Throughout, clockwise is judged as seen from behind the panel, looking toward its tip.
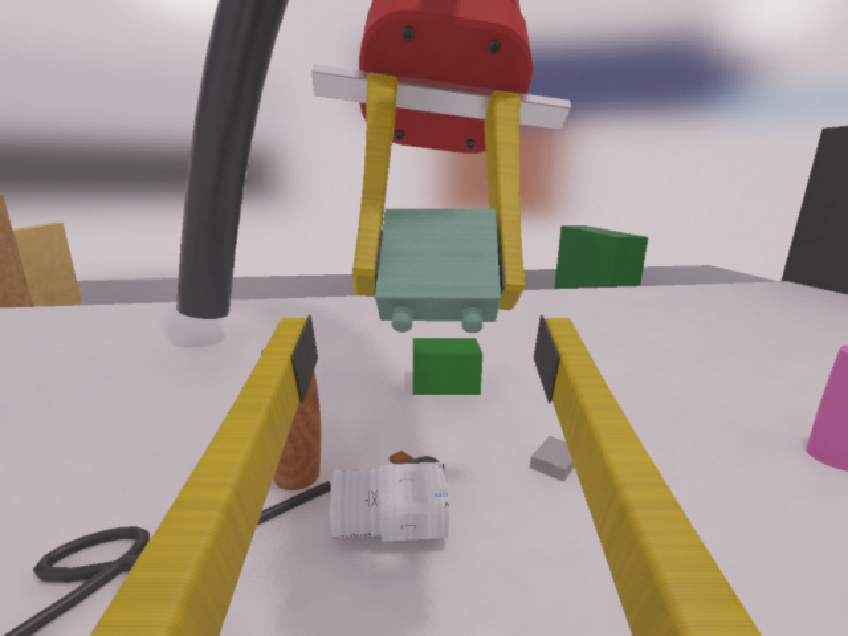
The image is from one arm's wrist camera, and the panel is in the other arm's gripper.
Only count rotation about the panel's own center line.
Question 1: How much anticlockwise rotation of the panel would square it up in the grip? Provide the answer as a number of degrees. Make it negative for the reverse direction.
9
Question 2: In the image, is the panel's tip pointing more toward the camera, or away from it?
toward
